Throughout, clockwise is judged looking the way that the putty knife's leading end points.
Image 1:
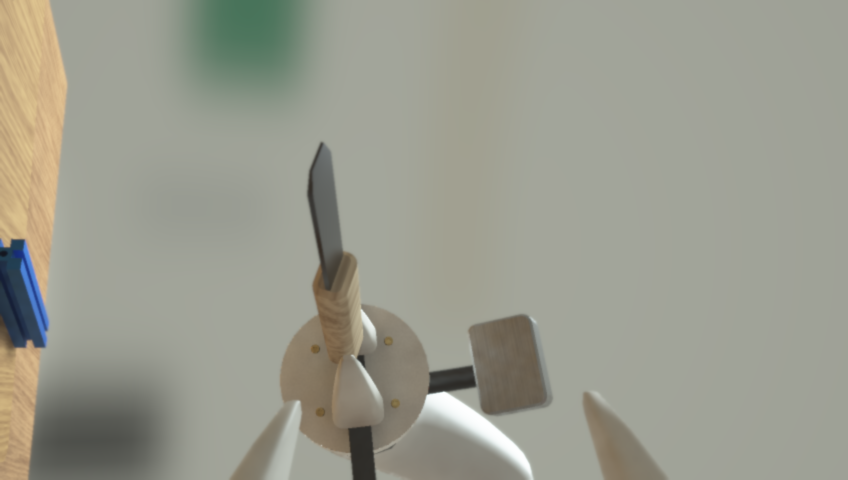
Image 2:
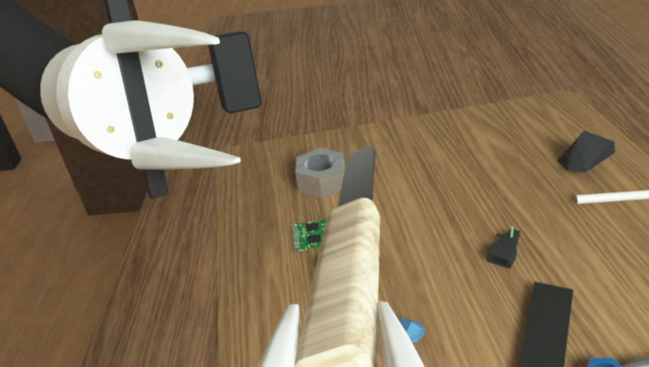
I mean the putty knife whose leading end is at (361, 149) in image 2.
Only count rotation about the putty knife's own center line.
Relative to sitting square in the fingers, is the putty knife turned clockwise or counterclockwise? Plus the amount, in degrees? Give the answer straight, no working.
Counterclockwise, 23°
